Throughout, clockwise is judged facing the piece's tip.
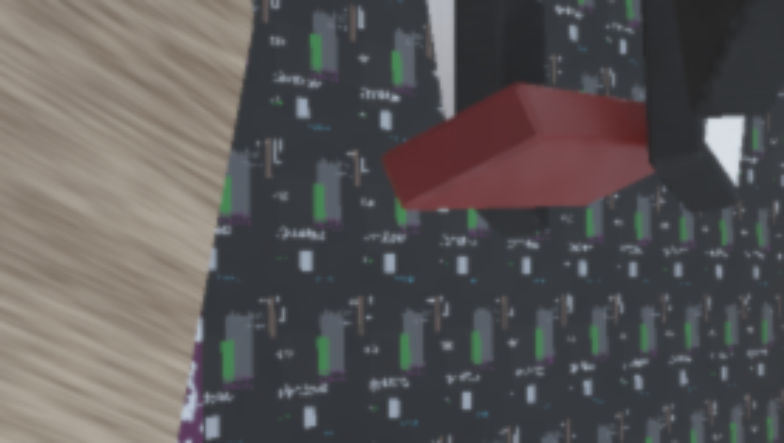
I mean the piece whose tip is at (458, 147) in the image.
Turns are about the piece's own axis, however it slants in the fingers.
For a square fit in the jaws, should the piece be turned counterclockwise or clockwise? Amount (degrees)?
17.6° clockwise
